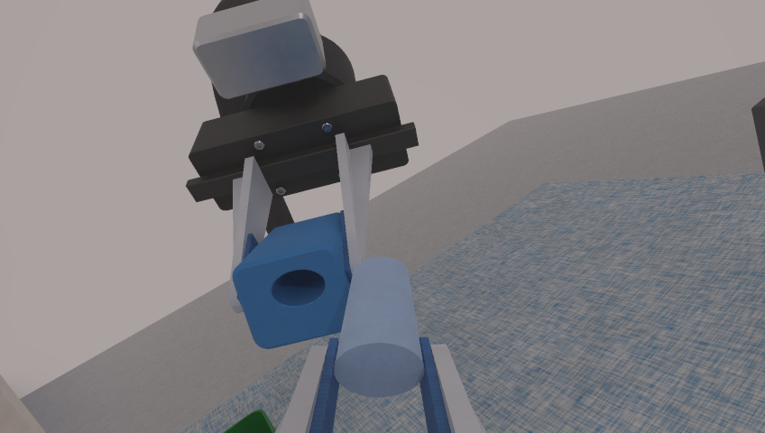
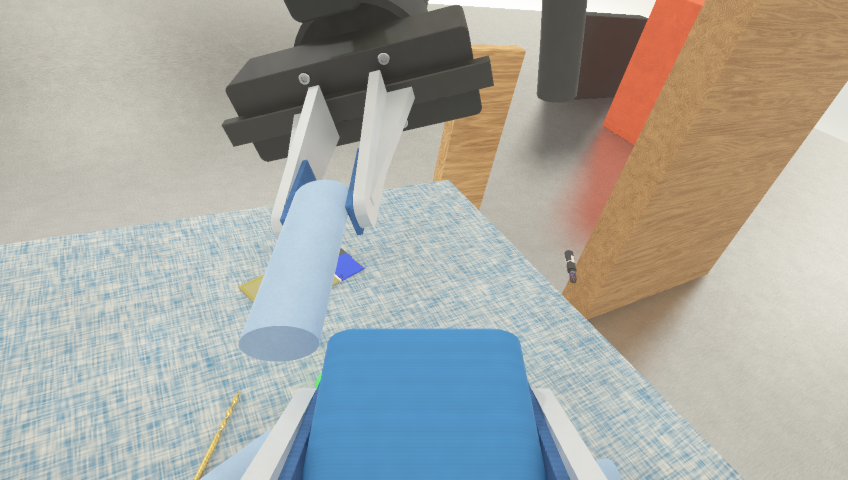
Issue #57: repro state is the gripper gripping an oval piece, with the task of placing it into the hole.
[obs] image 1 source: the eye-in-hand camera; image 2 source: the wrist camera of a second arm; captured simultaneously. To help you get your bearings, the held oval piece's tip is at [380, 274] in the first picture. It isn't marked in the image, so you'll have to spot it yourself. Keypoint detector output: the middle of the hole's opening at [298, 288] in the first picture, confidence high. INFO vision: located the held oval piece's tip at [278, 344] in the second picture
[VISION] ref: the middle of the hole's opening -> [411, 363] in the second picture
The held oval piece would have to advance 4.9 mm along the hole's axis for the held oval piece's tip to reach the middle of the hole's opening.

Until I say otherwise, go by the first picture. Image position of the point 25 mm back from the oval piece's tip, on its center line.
[380, 308]

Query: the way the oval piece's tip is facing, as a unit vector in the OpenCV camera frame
[0.00, -0.22, 0.98]

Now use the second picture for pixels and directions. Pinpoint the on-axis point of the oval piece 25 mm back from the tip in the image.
[303, 262]

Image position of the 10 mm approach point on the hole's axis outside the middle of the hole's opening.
[412, 324]

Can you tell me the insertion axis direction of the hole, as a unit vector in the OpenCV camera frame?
[0.00, 0.64, -0.76]

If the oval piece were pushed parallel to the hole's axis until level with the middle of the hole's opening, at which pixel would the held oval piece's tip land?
[272, 364]

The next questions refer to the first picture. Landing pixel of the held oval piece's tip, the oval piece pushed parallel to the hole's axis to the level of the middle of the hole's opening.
[380, 269]

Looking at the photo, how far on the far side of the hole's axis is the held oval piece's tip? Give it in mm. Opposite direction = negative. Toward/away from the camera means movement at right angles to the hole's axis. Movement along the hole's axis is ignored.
-13.2

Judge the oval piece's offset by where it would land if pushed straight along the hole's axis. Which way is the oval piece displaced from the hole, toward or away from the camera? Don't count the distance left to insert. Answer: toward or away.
toward

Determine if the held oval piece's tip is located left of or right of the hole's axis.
Right

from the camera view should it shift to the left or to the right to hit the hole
to the left

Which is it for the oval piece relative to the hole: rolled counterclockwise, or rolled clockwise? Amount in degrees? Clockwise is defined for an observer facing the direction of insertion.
14° clockwise

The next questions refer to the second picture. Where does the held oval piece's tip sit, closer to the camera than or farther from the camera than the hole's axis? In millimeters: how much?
5.8 mm farther
